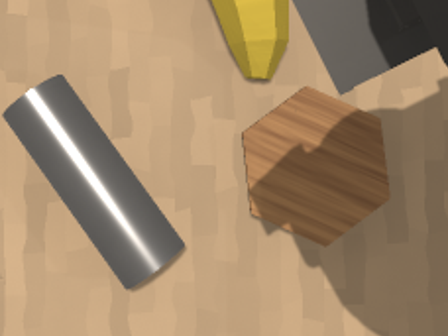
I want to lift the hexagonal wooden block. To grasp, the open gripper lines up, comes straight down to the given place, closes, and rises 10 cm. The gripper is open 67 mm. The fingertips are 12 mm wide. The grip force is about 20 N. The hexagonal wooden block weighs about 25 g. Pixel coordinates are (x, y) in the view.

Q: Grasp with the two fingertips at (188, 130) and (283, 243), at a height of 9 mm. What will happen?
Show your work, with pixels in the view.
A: Way in: clear.
The fingers overlap it by 3 mm from their tips.
They only catch its edge, so the first finger pushes it aside.
Answer: A finger catches its edge, and pushes it aside.
